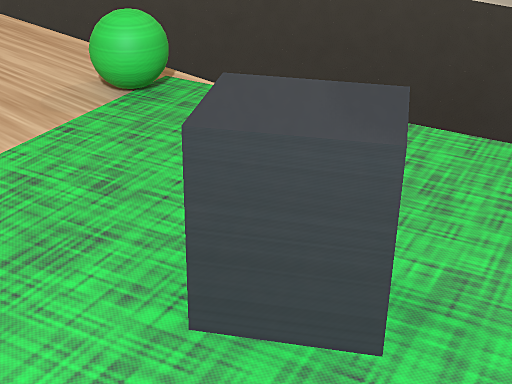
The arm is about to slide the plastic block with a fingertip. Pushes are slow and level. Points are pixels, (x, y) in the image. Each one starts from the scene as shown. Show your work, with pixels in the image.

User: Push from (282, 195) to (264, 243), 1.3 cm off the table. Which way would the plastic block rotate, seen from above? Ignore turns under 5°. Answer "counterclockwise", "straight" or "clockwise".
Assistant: Center of mass: (299, 208)
Looking along the push, its line passes 1.5 cm right of the center of mass.
Pushing on the right turns it counterclockwise.
Answer: counterclockwise

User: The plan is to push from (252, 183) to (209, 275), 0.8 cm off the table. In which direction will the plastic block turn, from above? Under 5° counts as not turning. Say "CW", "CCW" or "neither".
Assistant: Center of mass: (299, 208)
Looking along the push, its line passes 3.2 cm right of the center of mass.
Pushing on the right turns it counterclockwise.
Answer: CCW

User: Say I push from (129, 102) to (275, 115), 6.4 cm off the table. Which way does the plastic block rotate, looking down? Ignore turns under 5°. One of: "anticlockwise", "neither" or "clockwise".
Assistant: Center of mass: (299, 208)
Looking along the push, its line passes 2.0 cm left of the center of mass.
Pushing on the left turns it clockwise.
Answer: clockwise

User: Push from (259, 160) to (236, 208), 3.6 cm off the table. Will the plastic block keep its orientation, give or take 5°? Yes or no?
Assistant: Center of mass: (299, 208)
Looking along the push, its line passes 2.2 cm right of the center of mass.
Pushing on the right turns it counterclockwise.
Answer: No

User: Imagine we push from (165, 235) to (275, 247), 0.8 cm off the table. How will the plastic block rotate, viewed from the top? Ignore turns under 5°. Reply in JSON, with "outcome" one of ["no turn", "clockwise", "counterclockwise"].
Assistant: Center of mass: (299, 208)
Looking along the push, its line passes 2.2 cm left of the center of mass.
Pushing on the left turns it clockwise.
Answer: {"outcome": "clockwise"}
